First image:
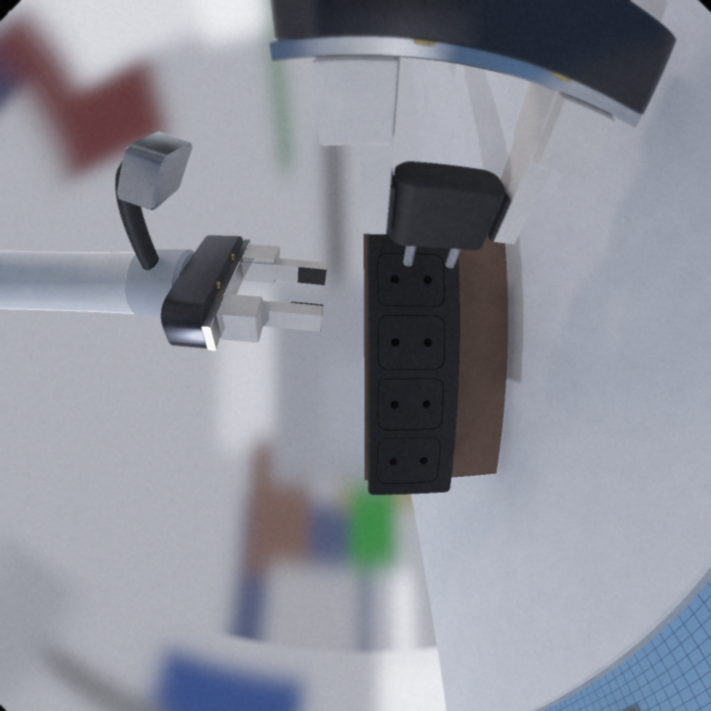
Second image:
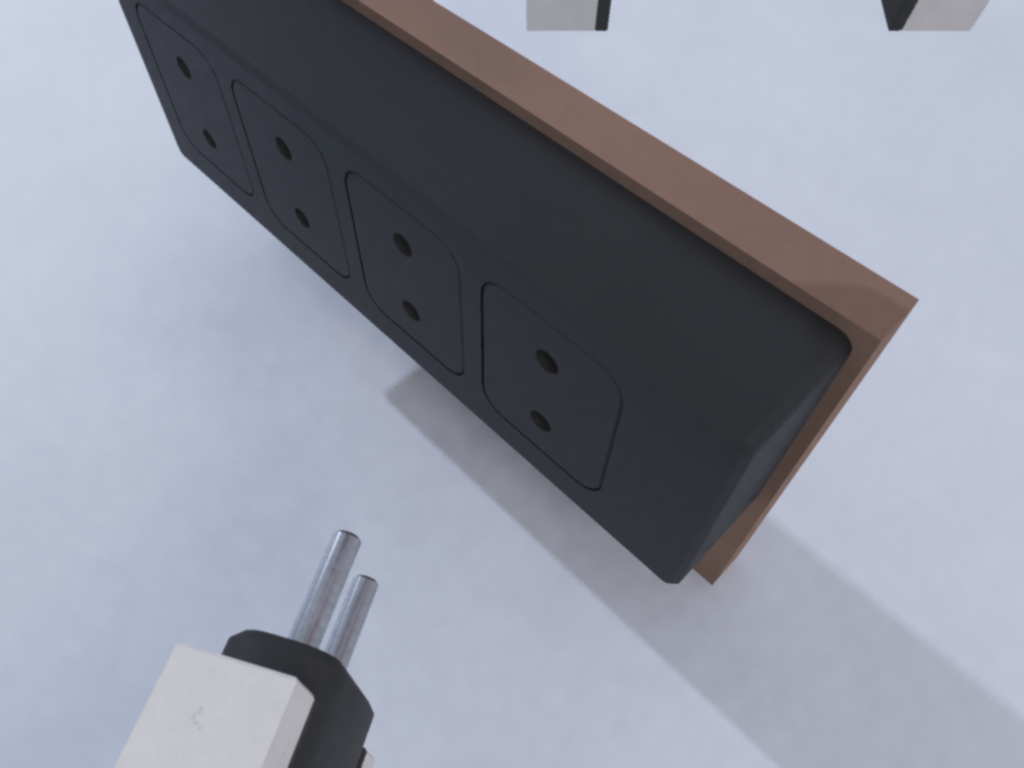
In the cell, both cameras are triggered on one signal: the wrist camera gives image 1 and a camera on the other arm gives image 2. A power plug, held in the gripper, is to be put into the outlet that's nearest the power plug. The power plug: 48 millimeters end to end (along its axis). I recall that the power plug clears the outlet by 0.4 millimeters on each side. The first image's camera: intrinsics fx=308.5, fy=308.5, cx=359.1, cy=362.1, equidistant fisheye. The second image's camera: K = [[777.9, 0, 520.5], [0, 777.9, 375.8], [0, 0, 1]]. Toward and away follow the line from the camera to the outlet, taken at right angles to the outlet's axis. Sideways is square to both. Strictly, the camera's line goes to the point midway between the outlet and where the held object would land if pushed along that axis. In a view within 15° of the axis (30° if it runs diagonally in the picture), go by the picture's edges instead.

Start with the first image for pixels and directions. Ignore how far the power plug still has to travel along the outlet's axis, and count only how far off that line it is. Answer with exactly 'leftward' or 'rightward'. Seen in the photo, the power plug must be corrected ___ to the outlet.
leftward
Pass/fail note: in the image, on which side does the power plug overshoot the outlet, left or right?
Right
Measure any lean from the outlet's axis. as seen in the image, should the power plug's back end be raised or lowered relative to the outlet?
it should be lowered.
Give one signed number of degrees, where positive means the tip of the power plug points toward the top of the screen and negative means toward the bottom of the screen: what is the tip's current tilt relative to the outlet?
-29.4
